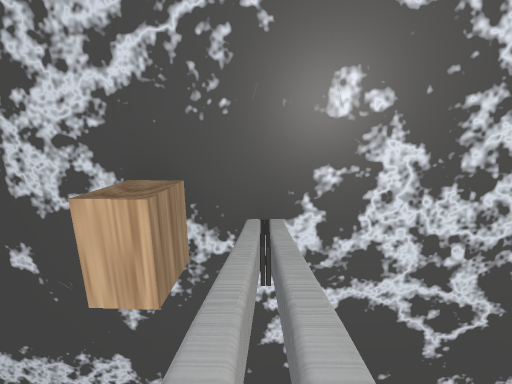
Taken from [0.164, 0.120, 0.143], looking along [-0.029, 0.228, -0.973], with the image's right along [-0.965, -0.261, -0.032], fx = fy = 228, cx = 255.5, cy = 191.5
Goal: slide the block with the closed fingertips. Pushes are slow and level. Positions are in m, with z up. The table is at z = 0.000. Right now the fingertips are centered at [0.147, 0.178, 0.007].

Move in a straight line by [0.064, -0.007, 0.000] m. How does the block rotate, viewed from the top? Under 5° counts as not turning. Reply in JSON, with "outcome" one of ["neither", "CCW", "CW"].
{"outcome": "CCW"}

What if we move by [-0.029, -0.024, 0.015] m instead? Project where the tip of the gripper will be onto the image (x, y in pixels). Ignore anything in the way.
[327, 220]

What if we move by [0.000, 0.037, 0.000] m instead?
[250, 283]
